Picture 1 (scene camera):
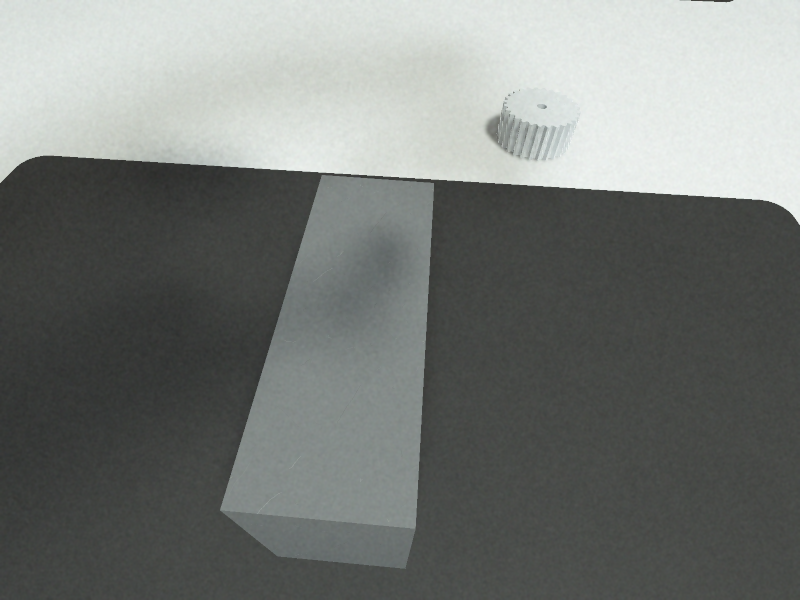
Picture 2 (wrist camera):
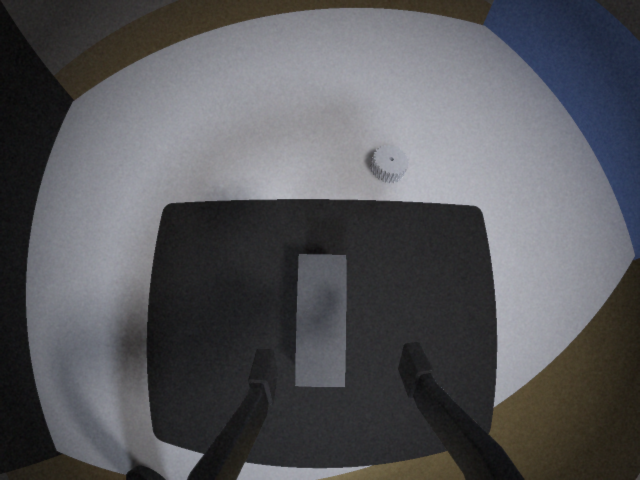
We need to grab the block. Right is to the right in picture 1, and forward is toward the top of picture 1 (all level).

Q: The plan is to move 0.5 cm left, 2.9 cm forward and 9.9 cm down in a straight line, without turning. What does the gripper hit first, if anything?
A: Nothing
